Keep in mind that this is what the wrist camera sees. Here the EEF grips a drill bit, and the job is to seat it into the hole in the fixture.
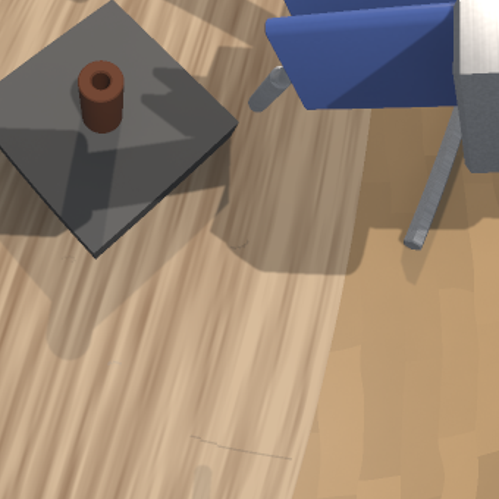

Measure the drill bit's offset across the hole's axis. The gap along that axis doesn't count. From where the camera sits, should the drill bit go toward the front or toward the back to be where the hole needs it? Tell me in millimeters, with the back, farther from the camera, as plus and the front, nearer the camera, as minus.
+2.4 mm
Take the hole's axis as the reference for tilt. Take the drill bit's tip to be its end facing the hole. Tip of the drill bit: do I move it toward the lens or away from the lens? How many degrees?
Toward the lens, 13.4°
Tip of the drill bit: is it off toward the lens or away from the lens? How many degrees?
Away from the lens, 13.4°
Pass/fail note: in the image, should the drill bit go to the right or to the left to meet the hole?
To the left
